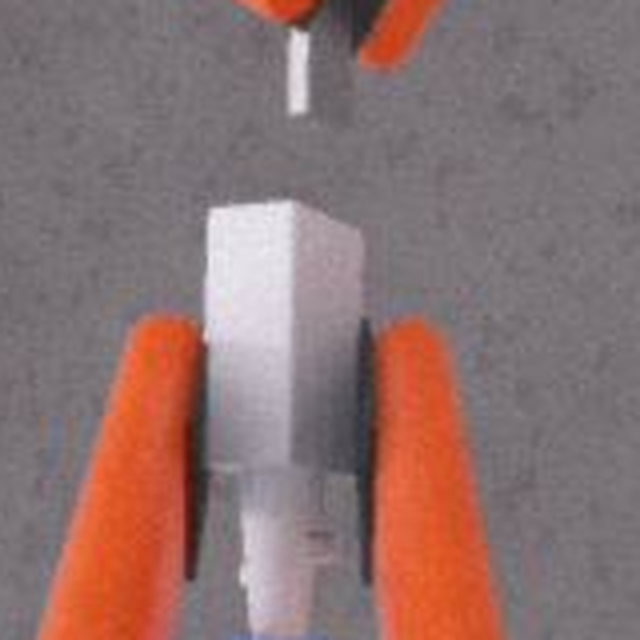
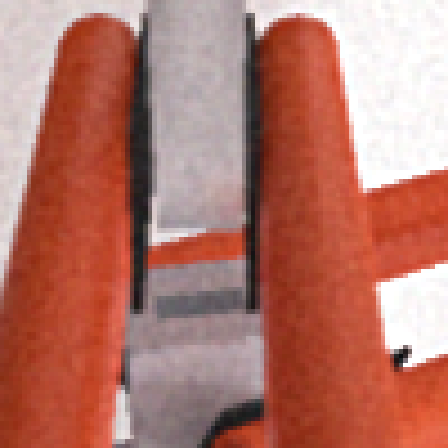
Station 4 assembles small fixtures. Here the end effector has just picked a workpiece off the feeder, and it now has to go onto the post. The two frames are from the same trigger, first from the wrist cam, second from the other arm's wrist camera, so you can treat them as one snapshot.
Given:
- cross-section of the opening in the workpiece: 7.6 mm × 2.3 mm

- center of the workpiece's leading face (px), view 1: [288, 220]
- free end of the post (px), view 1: [320, 122]
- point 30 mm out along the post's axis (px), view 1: [313, 466]
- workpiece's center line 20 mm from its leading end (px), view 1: [282, 449]
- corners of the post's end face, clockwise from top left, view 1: [289, 114], [305, 111], [350, 130], [334, 133]
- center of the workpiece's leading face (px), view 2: [199, 303]
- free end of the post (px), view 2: [200, 221]
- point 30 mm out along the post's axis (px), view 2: [203, 379]
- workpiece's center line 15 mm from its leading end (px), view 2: [200, 380]
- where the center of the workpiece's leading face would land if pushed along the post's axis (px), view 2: [198, 255]
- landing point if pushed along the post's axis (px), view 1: [290, 127]
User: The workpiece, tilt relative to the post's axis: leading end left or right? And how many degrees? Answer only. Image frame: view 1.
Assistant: 0°
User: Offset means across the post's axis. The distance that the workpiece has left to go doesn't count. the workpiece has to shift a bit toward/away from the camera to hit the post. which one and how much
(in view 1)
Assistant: toward, 2.0 mm
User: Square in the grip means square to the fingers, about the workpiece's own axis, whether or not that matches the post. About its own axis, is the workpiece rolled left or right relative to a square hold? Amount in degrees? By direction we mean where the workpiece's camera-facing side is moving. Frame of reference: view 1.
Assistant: left, 28°
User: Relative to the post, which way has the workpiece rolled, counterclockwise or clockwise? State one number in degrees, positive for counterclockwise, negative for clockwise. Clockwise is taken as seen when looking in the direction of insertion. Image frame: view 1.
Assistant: -7
